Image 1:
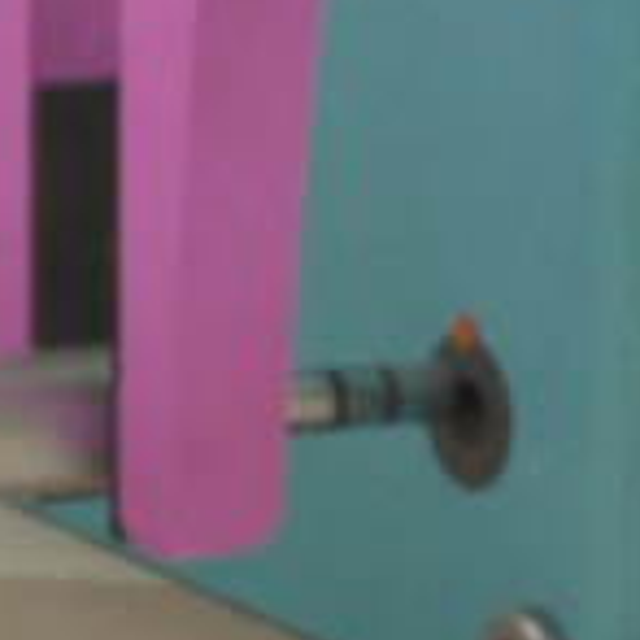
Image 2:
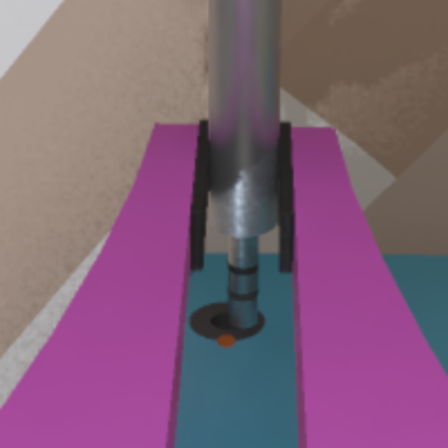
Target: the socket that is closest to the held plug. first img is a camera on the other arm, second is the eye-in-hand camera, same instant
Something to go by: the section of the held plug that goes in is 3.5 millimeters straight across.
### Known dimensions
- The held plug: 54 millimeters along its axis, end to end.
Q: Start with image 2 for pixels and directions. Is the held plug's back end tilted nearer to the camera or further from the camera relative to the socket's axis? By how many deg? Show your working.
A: Tip at (242, 323)
30 mm back along its center line: (244, 91)
If it were straight, that would be at (244, 86)
The difference has a component of 4.7 px nearer to the camera
At about 3.45 px/mm, that's 4.7 / 3.45 = 1.4 mm
Its back end leans asin(1.4 / 30) = 3° that way, so its tip points further from the camera
Answer: 3° nearer
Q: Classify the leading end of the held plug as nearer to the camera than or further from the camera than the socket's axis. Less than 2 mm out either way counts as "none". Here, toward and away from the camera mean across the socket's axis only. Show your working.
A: Image 2: tip at (242, 323), socket at (227, 321)
Image 1: tip at (446, 390), socket at (467, 412)
Let g be the gap along the axis, d the offset away from image 2's camera, and s the offset to the right in image 2
s ≈ 1.8 mm
In image 2 it looks -0.3 mm out along the axis: 0.86 g + 0.51 d = -0.3
In image 1 it looks -1.4 mm across the axis (down is positive): 0.96 d - 0.27 s = -1.4
Solving: g = 0.2 mm, d = -1.0 mm
Answer: none
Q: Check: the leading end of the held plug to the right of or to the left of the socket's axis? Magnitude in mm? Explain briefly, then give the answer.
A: Tip at (242, 323), socket at (227, 321)
Gap along the axis ≈ 0.2 mm
Pushed straight in, it lands at (242, 325)
Its miss has a component of 15.6 px to the right
Scale that way ≈ 8.54 px/mm
Offset = 15.6 / 8.54 = 1.8 mm
Answer: 1.8 mm right
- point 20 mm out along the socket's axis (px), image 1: (161, 455)
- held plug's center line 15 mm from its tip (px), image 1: (219, 409)
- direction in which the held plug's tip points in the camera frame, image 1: [0.83, -0.01, 0.56]
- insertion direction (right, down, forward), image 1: [0.83, -0.05, 0.56]
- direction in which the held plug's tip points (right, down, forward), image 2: [-0.01, 0.90, 0.44]
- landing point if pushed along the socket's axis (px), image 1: (449, 389)
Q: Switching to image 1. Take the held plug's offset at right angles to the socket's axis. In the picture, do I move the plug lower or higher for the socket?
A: Move it lower in the picture.
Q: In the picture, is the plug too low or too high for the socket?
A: It's too high in the picture.
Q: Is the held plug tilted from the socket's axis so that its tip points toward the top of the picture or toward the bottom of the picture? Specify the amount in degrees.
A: 3° down
